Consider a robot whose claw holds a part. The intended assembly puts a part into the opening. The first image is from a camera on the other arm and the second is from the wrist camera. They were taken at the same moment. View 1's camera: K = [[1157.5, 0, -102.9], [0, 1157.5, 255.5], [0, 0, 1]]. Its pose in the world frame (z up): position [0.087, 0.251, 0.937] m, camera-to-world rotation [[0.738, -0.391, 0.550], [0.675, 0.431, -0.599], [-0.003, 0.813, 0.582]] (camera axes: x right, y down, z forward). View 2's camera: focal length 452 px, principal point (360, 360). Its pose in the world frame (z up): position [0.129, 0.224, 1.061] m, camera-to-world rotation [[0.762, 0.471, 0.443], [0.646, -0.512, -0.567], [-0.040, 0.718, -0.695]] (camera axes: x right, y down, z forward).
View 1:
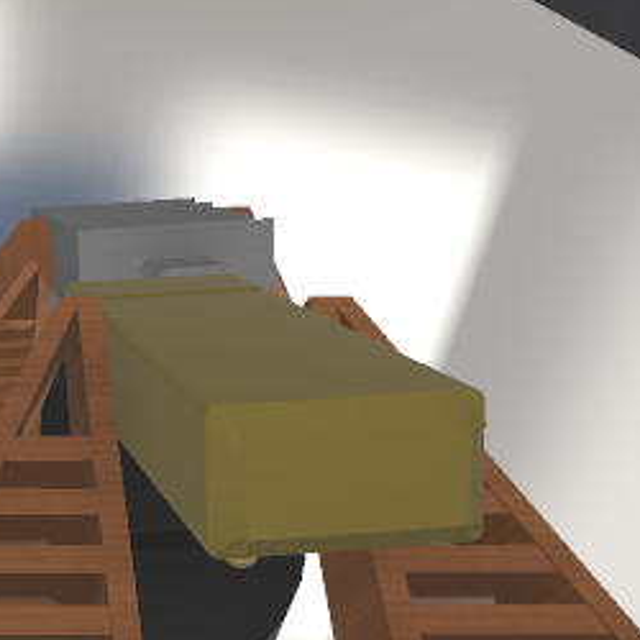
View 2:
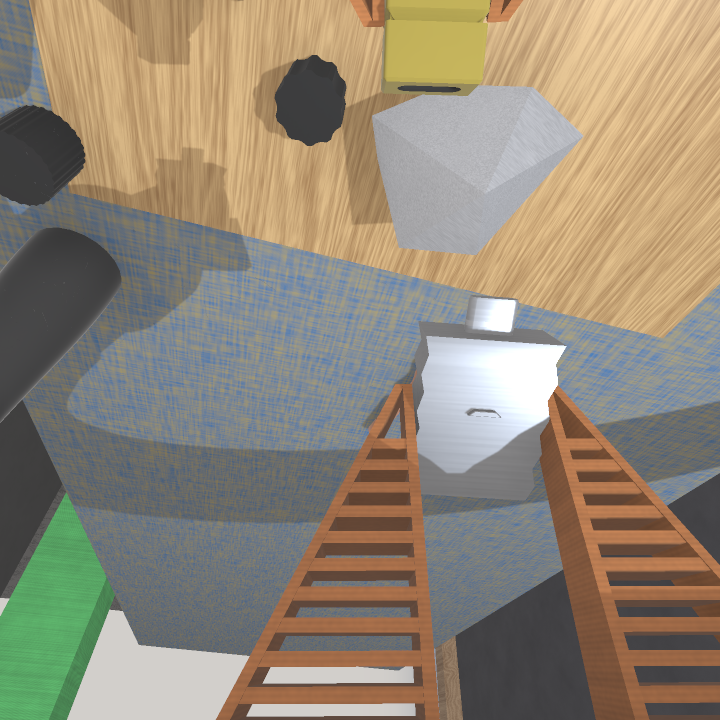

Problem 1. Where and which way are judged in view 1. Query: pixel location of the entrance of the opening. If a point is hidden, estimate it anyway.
(150, 324)

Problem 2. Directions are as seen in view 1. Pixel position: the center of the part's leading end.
(196, 276)

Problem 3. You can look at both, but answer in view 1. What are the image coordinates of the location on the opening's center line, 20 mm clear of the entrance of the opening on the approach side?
(94, 281)

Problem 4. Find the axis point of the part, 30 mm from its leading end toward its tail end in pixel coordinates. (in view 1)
(112, 239)

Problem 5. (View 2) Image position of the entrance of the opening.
(429, 89)

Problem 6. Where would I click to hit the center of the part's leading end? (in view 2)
(494, 297)

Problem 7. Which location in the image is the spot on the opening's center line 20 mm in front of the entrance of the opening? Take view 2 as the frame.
(419, 241)

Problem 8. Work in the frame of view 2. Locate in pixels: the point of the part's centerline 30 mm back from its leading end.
(464, 469)

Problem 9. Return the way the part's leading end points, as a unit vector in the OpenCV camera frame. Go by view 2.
[0.08, -0.95, -0.32]

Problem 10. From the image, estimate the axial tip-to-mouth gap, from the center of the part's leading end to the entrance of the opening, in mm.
28 mm

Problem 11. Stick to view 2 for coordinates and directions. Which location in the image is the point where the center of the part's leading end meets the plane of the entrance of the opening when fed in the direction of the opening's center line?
(519, 88)

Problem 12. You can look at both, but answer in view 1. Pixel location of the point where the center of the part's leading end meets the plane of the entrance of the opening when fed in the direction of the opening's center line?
(306, 334)

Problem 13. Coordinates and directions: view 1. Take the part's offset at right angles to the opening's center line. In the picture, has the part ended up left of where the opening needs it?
No

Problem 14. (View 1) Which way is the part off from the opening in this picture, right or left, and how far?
Right, 12 mm

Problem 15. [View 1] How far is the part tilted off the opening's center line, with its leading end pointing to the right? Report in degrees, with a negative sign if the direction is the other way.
3

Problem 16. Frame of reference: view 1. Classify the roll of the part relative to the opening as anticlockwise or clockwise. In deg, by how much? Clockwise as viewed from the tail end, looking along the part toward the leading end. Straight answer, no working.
0 degrees

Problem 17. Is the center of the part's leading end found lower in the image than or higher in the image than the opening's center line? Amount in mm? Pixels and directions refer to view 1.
Lower, 1 mm

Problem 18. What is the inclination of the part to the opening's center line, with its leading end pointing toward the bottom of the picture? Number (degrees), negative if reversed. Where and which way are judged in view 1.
0

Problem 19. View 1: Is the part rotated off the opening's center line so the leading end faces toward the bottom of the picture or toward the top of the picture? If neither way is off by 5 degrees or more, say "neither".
neither

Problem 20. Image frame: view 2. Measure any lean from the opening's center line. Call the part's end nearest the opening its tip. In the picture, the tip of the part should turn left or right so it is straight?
left

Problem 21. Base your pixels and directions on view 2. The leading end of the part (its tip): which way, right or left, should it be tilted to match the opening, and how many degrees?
Left, 3°
